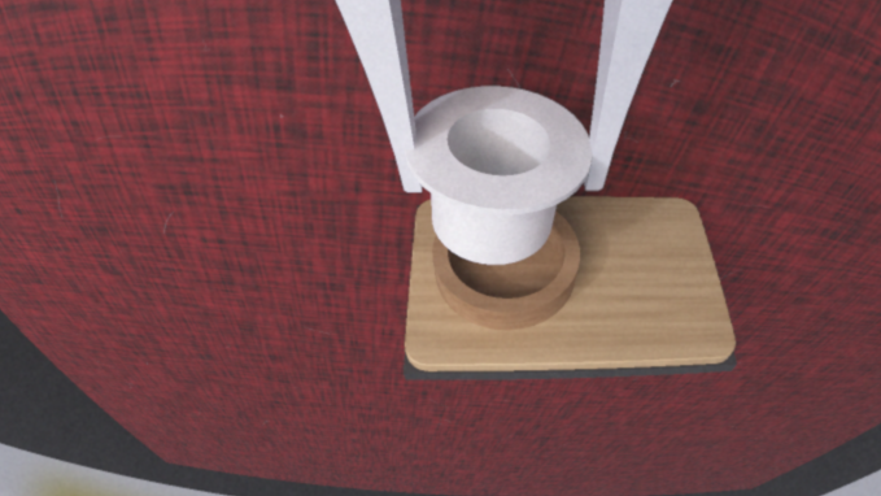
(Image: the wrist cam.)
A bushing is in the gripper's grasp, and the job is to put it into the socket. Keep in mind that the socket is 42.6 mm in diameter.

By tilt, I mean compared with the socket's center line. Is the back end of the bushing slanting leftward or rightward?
It slants rightward.
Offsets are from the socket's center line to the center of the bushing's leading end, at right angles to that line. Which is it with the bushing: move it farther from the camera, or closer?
Move it farther from the camera, 7 mm.
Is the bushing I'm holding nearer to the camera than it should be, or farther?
It's nearer than it should be.
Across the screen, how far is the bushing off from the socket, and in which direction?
5 mm to the left
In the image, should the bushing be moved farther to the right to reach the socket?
Yes
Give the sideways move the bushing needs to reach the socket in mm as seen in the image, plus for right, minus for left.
+5 mm
